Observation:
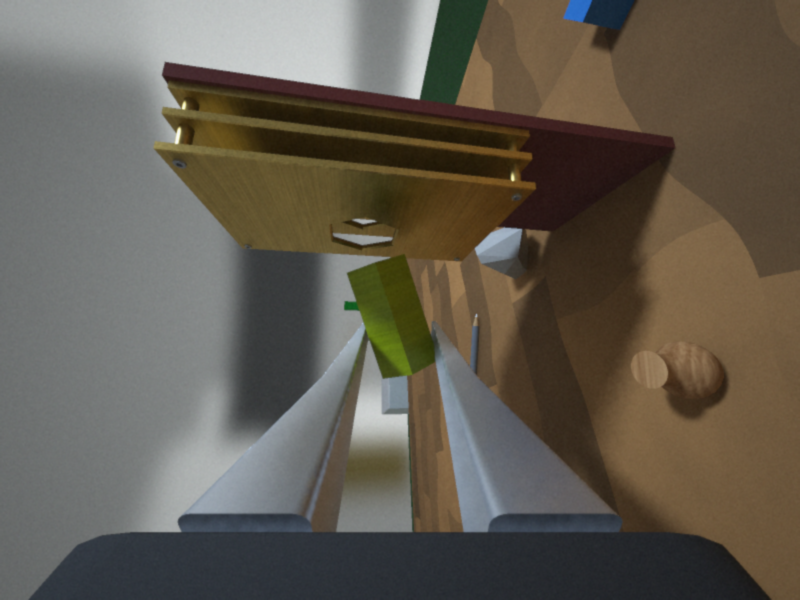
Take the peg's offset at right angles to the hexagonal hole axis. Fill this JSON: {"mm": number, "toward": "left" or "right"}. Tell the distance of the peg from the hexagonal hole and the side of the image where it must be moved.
{"mm": 7.4, "toward": "left"}
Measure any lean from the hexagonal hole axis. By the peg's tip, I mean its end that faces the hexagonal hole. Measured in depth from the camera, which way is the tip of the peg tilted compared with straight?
Toward the camera
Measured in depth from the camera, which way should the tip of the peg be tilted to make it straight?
Away from the camera
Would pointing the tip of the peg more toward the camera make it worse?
Yes
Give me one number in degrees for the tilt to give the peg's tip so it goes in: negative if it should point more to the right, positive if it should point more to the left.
-20°
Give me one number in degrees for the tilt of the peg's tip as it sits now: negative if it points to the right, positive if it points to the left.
+20°
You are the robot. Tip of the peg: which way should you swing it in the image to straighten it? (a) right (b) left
a
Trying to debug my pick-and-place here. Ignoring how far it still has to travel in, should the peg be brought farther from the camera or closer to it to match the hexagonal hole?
Closer
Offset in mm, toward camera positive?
-2.7 mm
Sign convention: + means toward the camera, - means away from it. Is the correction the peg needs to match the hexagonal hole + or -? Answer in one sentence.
The correction is +.
